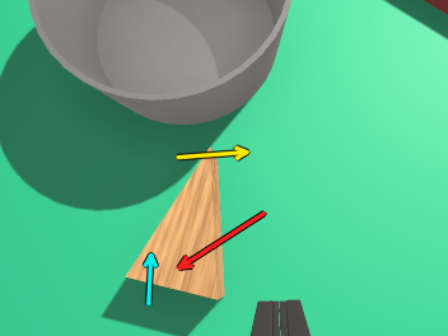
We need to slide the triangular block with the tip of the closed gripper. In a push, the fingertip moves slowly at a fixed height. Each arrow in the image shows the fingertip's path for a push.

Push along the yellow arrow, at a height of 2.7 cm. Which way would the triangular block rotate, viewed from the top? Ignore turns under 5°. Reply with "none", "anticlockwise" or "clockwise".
clockwise
